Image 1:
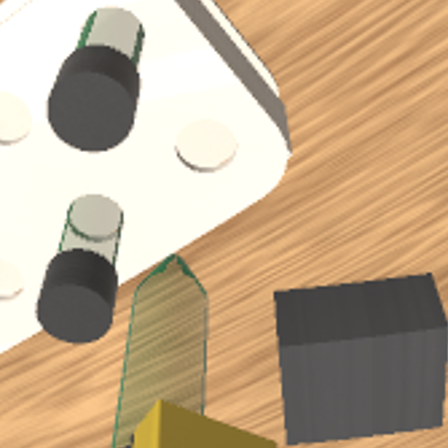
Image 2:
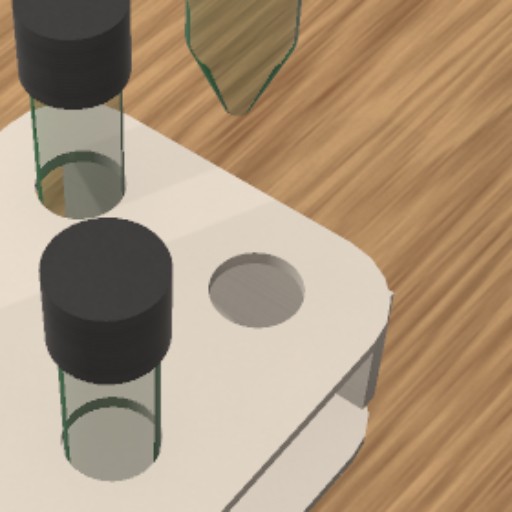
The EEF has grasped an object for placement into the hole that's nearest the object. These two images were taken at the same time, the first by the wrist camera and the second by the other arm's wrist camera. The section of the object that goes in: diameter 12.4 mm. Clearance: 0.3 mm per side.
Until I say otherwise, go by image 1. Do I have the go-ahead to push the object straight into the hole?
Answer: No. Move the object 4.9 mm right and 2.6 mm toward the camera. Then push it straight in.
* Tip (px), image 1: x=174, y=260
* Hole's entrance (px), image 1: x=206, y=146
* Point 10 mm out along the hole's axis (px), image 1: x=205, y=170
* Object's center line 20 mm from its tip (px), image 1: x=167, y=336
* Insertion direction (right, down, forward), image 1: [0.03, -0.34, 0.94]
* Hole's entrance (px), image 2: x=256, y=289
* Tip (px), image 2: x=237, y=106
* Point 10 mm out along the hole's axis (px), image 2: x=260, y=241
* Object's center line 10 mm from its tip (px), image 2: x=241, y=41
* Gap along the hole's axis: 37.6 mm
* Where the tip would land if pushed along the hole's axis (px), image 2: x=225, y=310
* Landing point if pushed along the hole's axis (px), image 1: x=182, y=155
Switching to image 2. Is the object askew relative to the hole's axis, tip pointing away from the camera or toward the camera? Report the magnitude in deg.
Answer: 1.1° away
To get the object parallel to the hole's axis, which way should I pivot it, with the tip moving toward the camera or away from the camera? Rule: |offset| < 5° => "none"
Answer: none
